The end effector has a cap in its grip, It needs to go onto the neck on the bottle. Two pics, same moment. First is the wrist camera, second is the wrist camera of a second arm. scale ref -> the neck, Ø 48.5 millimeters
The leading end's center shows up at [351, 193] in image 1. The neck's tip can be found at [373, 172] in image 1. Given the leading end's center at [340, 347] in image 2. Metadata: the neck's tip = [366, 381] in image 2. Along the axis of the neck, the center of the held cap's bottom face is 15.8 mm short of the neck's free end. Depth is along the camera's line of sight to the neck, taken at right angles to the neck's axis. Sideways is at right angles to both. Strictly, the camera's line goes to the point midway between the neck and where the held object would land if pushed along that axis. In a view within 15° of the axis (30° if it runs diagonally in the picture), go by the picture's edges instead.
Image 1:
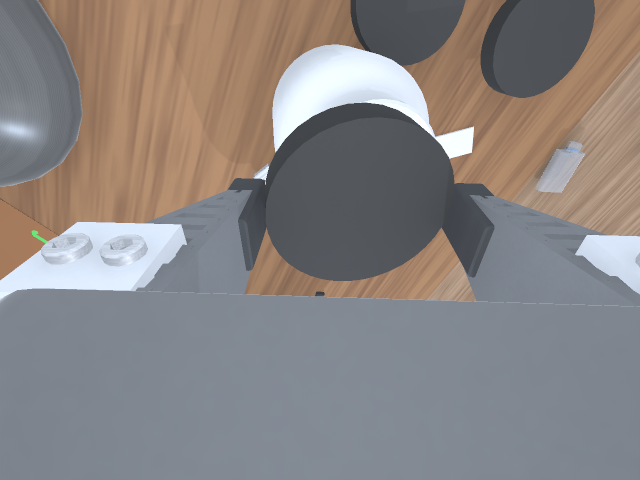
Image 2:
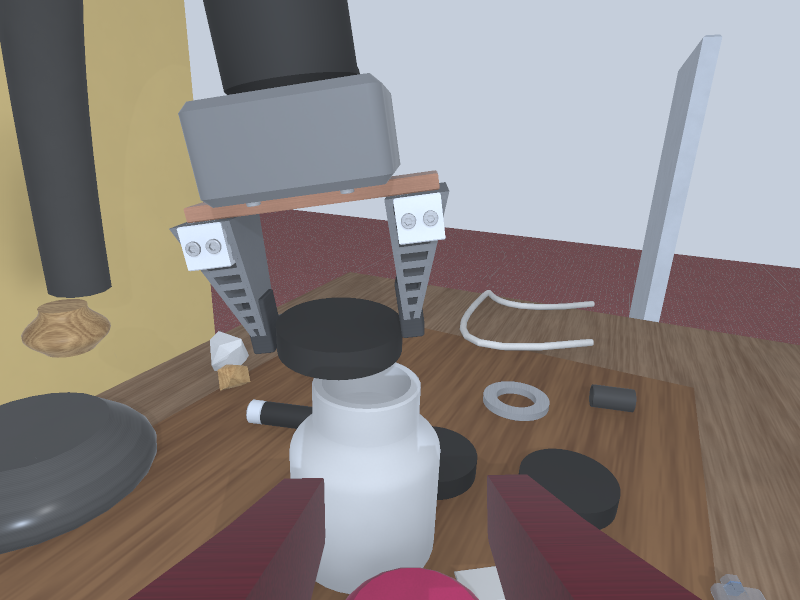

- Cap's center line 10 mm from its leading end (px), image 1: [359, 210]
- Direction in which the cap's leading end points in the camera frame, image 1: [-0.15, -0.63, 0.77]
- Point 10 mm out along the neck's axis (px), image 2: [367, 360]
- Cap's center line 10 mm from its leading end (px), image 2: [340, 326]
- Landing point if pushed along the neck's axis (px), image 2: [340, 379]
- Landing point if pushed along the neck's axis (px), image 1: [341, 173]

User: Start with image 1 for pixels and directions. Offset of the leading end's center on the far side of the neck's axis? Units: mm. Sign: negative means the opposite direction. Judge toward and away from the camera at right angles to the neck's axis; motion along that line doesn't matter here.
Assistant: -6.6

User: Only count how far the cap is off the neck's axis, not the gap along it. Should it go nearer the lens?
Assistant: No

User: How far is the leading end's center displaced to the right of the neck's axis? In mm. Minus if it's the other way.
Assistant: -9.7

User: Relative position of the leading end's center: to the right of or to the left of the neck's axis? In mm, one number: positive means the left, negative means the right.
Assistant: +9.7

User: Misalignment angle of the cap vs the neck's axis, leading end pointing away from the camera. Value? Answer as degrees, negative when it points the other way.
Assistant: -3

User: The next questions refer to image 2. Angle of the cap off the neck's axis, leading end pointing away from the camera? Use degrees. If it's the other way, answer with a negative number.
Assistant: +4
